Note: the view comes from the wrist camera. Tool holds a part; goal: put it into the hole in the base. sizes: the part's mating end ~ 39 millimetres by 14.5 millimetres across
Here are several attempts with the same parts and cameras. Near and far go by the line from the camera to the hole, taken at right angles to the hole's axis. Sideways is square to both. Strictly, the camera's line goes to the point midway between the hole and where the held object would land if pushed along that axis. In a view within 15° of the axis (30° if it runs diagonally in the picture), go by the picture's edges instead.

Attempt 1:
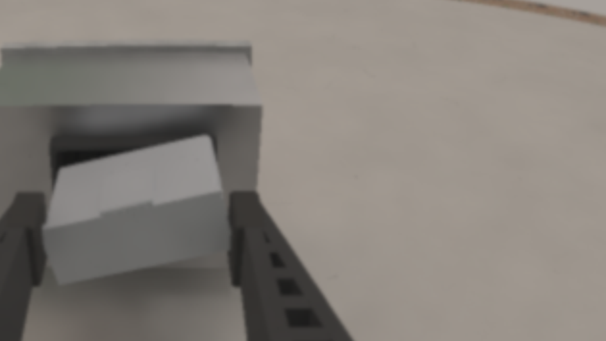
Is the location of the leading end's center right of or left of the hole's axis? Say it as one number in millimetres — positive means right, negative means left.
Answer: 2
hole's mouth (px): (133, 176)
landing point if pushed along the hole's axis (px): (140, 171)

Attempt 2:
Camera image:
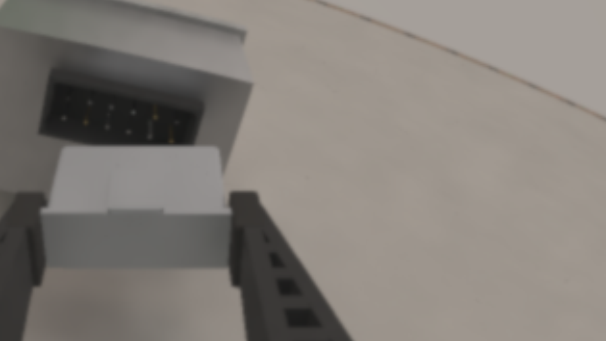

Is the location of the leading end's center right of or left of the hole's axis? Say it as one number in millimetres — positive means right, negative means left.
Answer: 7
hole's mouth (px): (119, 122)
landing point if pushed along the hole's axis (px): (142, 140)

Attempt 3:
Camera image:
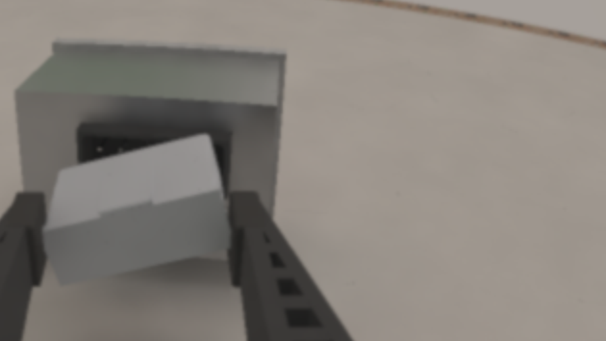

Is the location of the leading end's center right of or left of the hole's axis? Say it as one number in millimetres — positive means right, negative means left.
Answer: -2
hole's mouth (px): (151, 165)
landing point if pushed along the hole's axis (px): (151, 150)

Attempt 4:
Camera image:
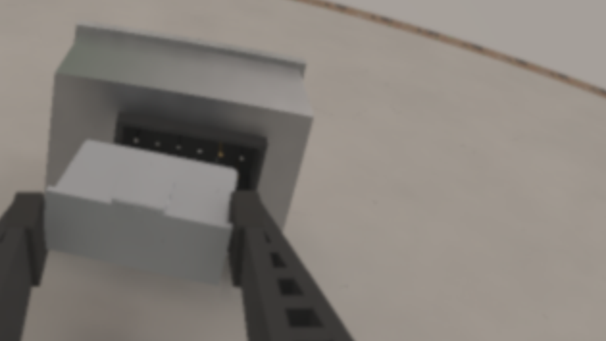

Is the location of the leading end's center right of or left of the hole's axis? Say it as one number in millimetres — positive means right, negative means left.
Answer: -7
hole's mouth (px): (187, 161)
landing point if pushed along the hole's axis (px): (162, 144)

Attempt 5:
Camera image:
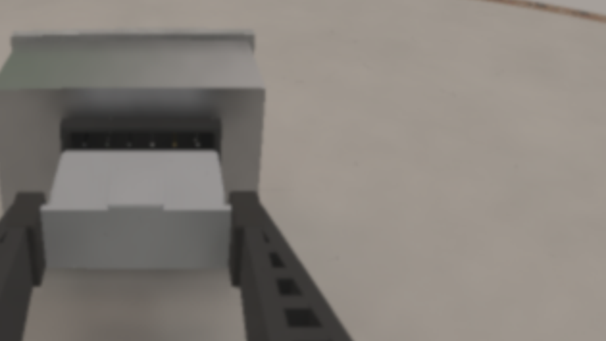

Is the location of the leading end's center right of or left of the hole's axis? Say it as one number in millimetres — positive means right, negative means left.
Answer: 0
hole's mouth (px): (140, 157)
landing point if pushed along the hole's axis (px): (140, 157)

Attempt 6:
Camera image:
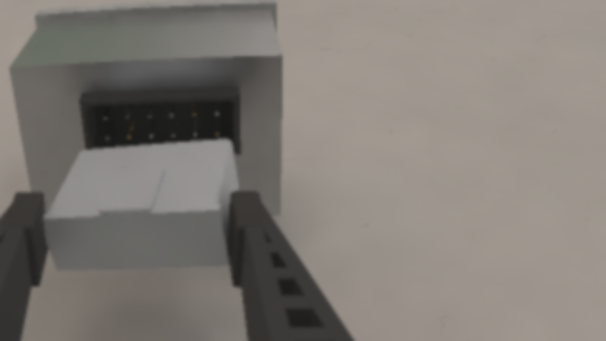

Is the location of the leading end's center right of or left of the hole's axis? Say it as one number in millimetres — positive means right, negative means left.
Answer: 1
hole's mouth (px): (160, 128)
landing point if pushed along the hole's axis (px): (162, 139)

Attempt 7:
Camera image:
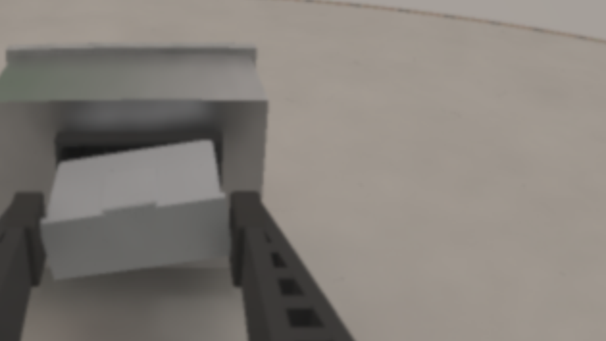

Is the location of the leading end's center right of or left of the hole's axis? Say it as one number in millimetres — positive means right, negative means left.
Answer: 0
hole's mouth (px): (138, 172)
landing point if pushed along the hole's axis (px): (139, 172)

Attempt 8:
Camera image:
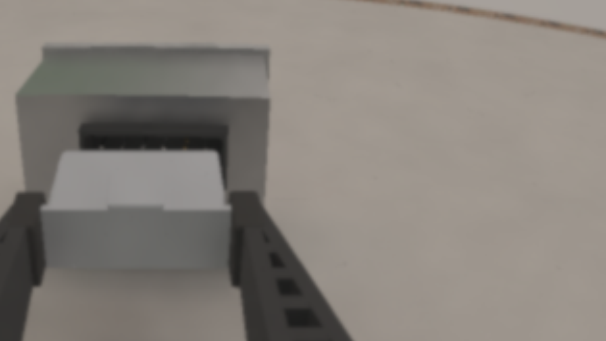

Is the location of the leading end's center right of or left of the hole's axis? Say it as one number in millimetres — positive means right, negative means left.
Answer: -2
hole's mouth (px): (153, 160)
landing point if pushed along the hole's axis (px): (149, 138)
